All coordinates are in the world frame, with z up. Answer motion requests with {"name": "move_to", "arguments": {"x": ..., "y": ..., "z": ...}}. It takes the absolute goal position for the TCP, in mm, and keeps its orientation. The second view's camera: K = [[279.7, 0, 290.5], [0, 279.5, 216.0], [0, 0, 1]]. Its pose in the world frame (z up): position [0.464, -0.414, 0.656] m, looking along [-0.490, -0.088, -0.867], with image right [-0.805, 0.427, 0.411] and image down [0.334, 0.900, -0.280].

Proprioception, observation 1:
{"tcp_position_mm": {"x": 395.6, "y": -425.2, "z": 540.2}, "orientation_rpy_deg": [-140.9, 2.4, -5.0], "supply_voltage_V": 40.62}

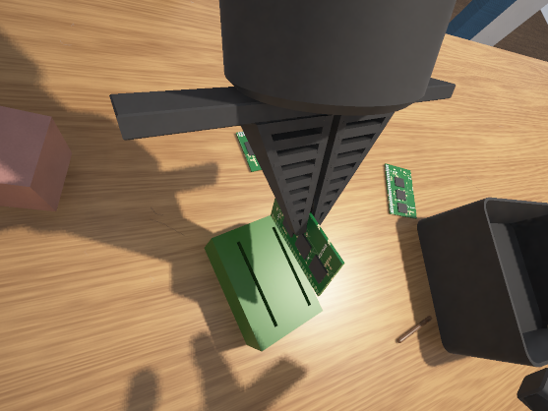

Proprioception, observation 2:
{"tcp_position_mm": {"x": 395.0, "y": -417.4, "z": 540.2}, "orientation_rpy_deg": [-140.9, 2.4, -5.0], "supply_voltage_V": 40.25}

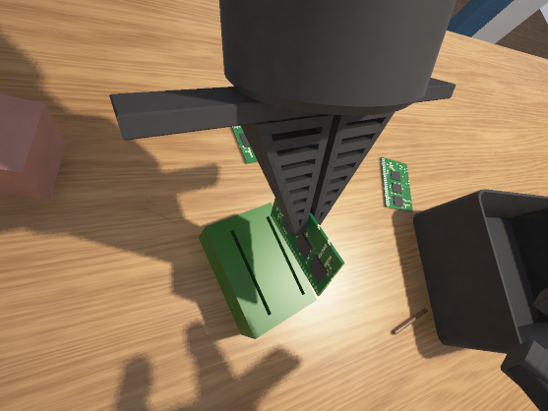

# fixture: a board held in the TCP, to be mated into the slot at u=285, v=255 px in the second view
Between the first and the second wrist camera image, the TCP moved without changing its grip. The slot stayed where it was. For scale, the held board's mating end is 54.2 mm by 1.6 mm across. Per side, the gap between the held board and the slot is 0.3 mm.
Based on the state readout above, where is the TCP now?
{"x": 395.0, "y": -417.4, "z": 540.2}
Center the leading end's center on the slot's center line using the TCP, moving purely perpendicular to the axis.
{"name": "move_to", "arguments": {"x": 387.8, "y": -417.3, "z": 540.2}}
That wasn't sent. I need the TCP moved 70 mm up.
{"name": "move_to", "arguments": {"x": 395.0, "y": -417.4, "z": 610.2}}
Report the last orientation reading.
[-140.9, 2.4, -5.0]
